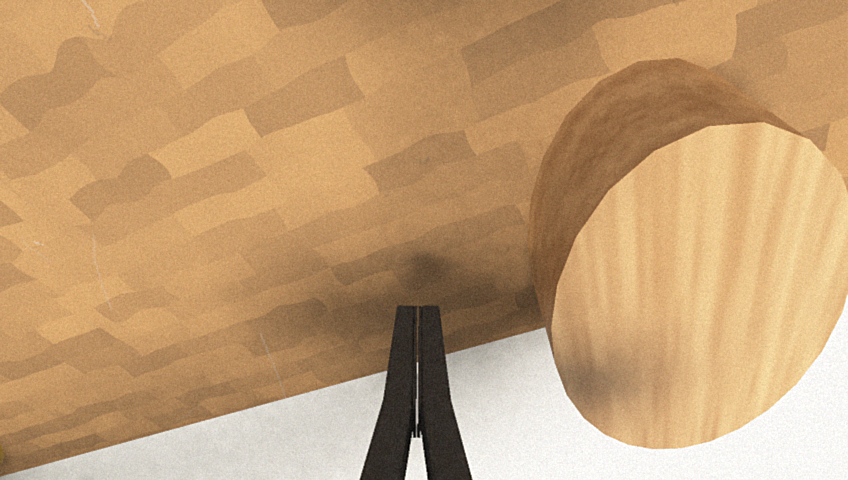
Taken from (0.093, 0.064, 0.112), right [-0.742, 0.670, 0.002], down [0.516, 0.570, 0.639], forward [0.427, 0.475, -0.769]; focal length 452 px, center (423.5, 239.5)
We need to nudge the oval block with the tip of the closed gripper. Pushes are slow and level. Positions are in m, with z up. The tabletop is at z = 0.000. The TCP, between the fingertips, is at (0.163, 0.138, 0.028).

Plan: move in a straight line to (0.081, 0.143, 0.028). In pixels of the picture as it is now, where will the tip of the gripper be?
(712, 169)

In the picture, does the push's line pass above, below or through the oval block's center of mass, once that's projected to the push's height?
Above it

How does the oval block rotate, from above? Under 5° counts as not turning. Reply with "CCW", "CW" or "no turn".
CW

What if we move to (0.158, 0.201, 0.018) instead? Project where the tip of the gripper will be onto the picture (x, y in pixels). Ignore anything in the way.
(544, 381)
